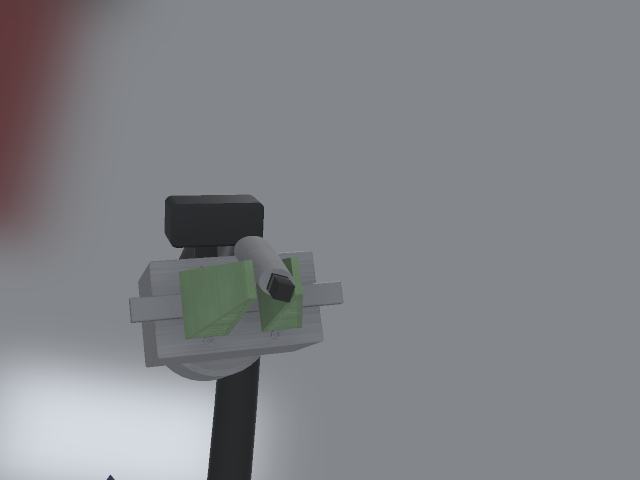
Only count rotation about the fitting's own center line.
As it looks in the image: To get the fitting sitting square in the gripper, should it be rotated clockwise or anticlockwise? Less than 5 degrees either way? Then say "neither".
anticlockwise

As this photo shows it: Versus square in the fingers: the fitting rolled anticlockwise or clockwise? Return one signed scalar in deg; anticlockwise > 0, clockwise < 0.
-17.5

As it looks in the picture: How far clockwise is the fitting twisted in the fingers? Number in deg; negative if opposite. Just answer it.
+17.5

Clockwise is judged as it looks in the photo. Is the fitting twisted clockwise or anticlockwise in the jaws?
clockwise
